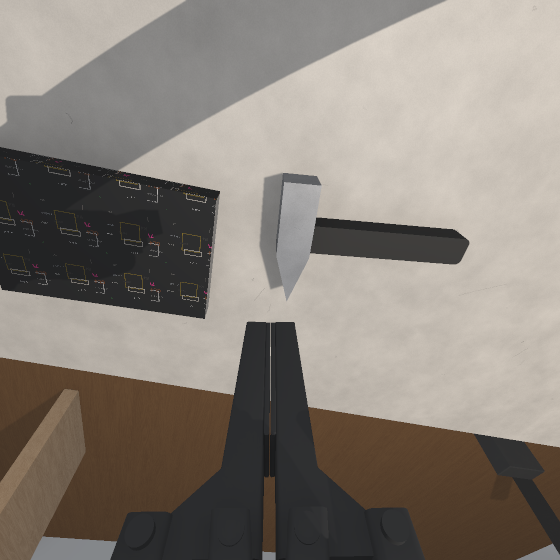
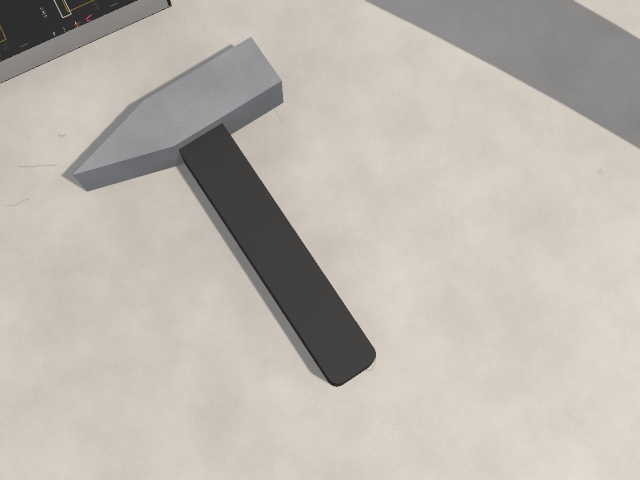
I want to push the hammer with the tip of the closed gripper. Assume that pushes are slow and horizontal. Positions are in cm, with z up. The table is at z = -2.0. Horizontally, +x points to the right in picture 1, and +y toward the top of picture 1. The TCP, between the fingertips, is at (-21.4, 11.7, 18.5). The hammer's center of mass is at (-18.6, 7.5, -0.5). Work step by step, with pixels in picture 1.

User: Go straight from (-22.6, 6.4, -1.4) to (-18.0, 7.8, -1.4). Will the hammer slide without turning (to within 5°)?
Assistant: Center of mass: (301, 231)
Path: (260, 238) to (306, 225)
Looking along the push, its line passes 0.1 cm left of the center of mass.
That leaves almost no lever to turn it.
Answer: Yes
